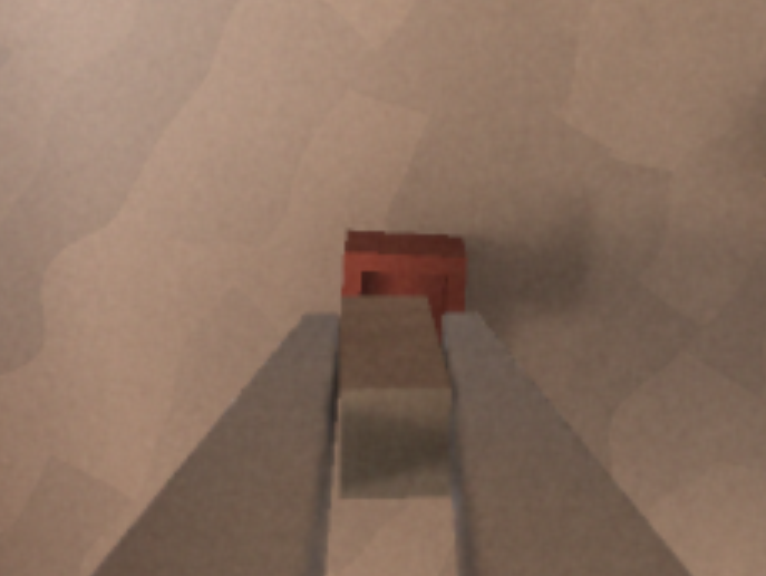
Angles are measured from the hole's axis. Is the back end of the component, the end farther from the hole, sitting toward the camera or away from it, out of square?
Toward the camera
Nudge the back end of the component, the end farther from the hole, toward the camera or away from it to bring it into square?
Away from it
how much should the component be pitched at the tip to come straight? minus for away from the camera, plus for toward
+2°
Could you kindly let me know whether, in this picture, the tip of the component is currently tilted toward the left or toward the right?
The tip is tilted toward the left.
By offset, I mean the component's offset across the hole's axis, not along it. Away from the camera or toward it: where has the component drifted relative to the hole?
Toward it
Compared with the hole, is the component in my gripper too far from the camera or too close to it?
It's too close to the camera.
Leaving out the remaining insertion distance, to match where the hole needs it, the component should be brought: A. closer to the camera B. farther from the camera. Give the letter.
B
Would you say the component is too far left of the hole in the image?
Yes
